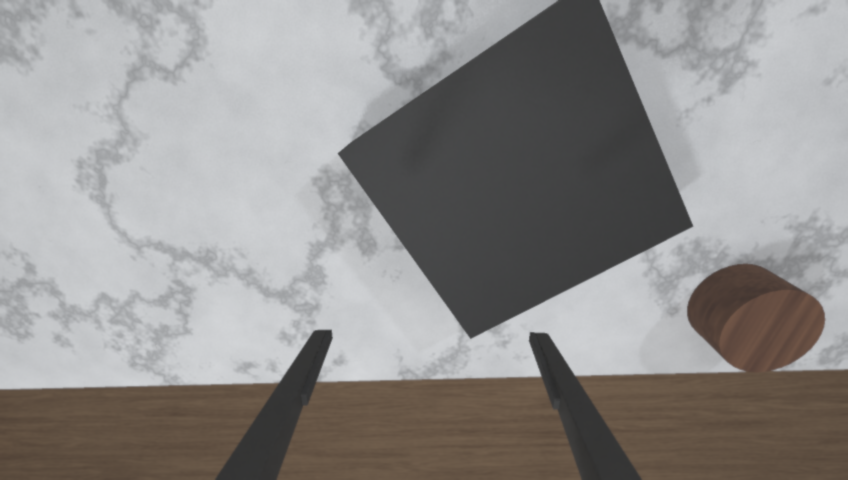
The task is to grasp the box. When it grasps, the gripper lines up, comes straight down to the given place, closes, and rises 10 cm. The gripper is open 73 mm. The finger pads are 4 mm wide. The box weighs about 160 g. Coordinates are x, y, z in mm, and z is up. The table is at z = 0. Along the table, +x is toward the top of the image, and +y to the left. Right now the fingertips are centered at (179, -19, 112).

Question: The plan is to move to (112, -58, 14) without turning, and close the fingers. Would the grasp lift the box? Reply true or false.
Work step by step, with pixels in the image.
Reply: Open fingertips: (434, 328) and (544, 330)
Their height above the table: 14 mm
Way in: clear.
Between the pads: nothing. They close 6 mm to the side of it.
Answer: false

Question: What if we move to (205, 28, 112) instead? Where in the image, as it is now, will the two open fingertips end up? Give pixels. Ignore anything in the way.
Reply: (191, 269) and (399, 271)

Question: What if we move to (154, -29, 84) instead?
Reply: (373, 341) and (532, 344)

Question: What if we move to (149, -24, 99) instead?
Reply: (357, 371) and (527, 374)

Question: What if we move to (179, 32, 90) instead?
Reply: (224, 301) and (395, 303)

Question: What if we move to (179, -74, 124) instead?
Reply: (484, 356) and (699, 359)

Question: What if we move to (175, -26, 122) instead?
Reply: (346, 359) and (554, 362)

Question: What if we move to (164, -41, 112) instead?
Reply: (393, 365) and (583, 368)

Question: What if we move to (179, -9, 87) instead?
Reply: (322, 296) and (492, 298)
